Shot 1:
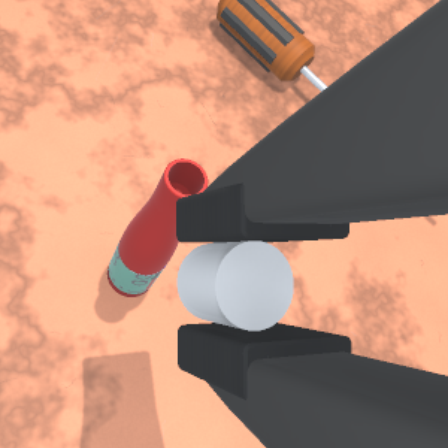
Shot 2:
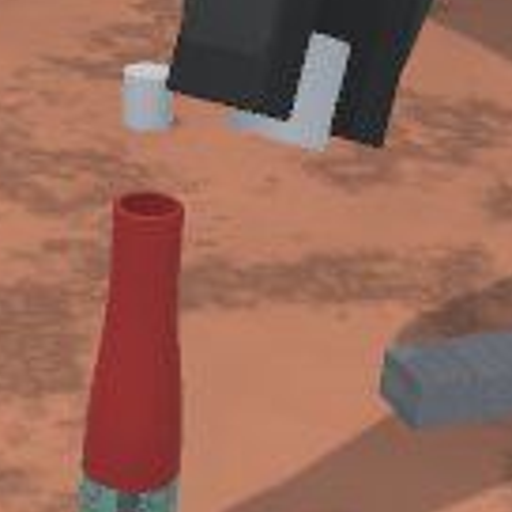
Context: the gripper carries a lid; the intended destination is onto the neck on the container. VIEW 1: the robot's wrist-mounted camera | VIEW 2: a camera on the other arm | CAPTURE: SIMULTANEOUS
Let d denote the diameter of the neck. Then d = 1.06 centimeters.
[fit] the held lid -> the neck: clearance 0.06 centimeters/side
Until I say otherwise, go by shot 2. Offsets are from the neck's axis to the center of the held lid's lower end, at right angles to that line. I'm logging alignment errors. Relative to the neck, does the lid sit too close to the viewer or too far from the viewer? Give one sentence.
It sits too far from the viewer.

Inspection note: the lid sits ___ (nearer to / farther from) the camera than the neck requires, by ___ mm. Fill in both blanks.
Farther from, 19 mm

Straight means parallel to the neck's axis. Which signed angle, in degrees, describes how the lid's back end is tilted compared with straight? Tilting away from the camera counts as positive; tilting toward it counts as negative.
+19°

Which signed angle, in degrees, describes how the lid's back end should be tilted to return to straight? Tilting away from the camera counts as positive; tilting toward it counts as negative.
-19°

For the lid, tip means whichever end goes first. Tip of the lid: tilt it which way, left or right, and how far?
10° to the right

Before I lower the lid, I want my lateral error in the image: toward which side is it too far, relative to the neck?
The right.

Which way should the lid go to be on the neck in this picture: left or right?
left
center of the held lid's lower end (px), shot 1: (212, 281)
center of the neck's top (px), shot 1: (186, 178)
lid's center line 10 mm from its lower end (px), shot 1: (235, 283)
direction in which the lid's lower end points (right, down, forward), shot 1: [-0.36, 0.03, 0.93]
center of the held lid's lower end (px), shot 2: (274, 139)
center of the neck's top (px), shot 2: (149, 204)
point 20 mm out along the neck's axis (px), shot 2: (156, 74)
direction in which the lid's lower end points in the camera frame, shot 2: [-0.24, 0.96, 0.15]
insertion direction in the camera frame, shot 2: [0.00, 0.90, 0.43]
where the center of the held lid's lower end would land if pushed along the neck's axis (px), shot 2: (272, 167)
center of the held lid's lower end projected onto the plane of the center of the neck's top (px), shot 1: (204, 288)
